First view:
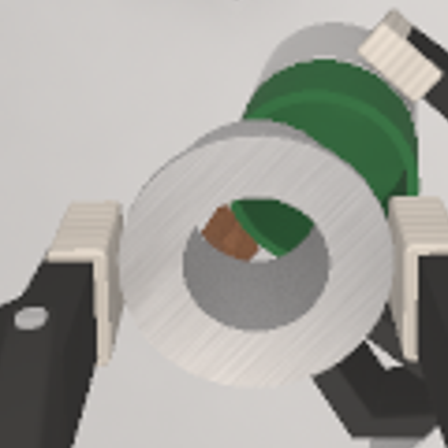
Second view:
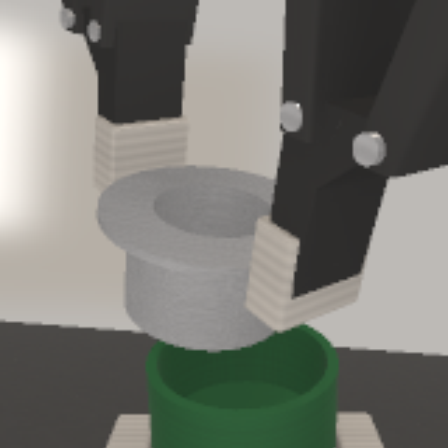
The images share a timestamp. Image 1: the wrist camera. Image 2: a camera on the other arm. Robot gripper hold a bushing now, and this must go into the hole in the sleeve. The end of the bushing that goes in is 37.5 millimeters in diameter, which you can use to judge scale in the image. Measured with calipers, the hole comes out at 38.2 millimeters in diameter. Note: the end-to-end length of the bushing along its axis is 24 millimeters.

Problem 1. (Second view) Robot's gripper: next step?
Swing the bushing's tail end 7° to the left and 7° further from the camera, pivoting on its leading end. Shift the bushing 8.1 mm to the right and 9.7 mm nearer to the camera. Then slide it straight in.
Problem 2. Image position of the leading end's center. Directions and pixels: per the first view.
(255, 203)
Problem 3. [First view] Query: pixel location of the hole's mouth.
(319, 182)
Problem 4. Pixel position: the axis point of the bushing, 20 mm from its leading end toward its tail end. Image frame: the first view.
(256, 254)
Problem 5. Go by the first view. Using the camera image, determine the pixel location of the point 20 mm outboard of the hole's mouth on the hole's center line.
(310, 231)
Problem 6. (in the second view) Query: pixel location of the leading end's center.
(204, 300)
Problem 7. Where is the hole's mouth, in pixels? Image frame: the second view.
(242, 357)
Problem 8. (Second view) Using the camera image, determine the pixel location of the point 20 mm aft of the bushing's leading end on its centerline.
(213, 224)
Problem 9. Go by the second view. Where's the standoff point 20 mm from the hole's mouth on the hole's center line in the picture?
(240, 275)
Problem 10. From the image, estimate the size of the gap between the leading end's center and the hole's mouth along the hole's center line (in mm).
9.6 mm
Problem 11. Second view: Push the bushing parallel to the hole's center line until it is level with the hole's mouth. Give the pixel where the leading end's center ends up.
(206, 336)
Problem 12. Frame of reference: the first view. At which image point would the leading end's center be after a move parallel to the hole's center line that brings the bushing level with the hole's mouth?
(262, 181)
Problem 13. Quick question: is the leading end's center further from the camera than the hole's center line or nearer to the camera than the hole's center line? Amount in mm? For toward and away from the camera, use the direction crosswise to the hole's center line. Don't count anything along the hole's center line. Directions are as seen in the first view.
further, 3.7 mm
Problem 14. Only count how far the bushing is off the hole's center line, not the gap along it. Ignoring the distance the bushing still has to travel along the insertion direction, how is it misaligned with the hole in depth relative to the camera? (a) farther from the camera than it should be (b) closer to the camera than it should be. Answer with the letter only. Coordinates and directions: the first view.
a
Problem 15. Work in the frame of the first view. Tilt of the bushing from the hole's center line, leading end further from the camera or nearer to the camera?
further
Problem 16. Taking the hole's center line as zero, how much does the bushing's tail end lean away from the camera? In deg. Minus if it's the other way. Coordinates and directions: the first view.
-4
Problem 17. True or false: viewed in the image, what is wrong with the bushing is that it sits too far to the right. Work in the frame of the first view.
False
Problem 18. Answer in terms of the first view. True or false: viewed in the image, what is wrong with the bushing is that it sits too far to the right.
False
